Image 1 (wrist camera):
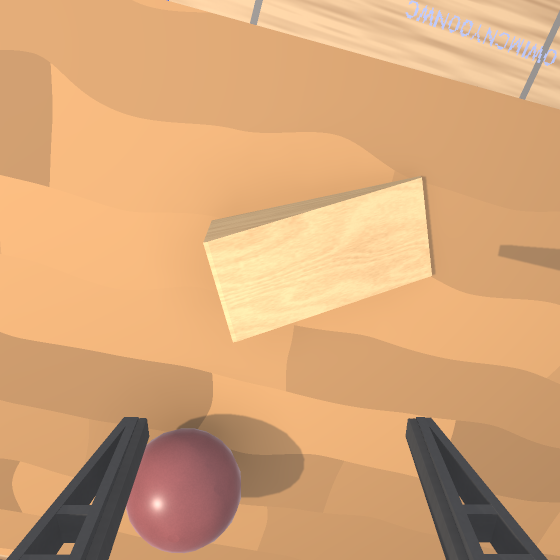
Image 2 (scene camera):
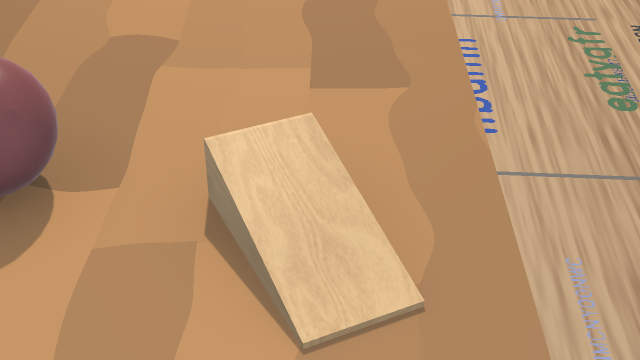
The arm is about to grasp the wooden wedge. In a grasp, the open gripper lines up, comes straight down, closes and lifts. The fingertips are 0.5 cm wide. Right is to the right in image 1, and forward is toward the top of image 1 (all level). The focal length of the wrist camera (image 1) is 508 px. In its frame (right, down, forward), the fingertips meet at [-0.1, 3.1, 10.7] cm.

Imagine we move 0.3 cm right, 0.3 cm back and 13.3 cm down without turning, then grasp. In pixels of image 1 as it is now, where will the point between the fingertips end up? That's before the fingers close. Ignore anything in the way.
[284, 231]

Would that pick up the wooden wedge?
No
